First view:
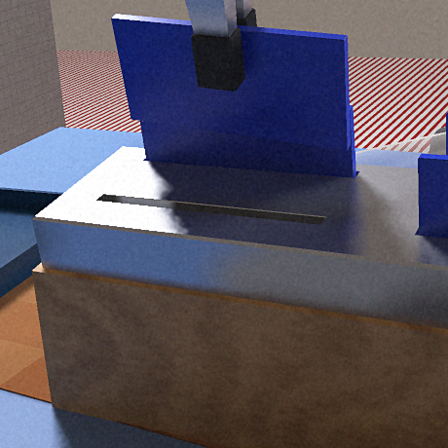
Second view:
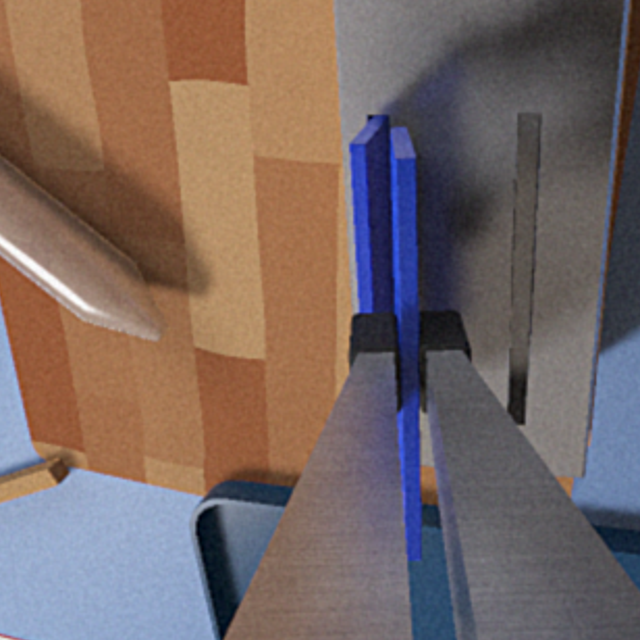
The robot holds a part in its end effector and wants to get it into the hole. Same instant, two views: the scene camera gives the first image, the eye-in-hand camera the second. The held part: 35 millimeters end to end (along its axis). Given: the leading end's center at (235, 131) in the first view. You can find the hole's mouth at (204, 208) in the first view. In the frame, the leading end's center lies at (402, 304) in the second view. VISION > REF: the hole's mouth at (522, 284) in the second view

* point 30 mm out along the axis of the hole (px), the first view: (191, 110)
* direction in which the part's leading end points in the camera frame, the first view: [0.14, 0.76, 0.63]
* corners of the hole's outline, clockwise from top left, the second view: (518, 114), (541, 114), (525, 426), (506, 424)
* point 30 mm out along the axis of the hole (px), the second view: (520, 351)
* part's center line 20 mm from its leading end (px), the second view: (406, 342)
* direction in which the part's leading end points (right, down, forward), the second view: [-0.01, -0.35, 0.94]
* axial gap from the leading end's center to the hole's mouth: 14 mm
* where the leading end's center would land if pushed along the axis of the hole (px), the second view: (411, 277)
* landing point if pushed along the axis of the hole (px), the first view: (240, 173)
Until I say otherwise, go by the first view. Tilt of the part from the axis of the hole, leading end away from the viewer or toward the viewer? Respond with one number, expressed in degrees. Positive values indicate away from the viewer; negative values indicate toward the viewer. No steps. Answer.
+12
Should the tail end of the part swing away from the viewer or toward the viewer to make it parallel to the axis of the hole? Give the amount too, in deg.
12° away
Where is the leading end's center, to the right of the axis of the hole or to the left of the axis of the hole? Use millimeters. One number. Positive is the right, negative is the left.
+12
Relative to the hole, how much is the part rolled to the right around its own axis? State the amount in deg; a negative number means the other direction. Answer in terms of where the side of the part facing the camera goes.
0
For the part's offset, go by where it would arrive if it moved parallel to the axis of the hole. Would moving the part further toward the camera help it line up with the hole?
Yes
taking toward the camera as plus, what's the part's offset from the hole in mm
-21 mm
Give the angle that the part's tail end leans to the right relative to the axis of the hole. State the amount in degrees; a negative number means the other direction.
-1
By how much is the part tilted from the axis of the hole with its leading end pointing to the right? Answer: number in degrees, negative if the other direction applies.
+1
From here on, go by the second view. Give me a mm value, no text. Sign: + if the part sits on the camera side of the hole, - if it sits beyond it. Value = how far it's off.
-3
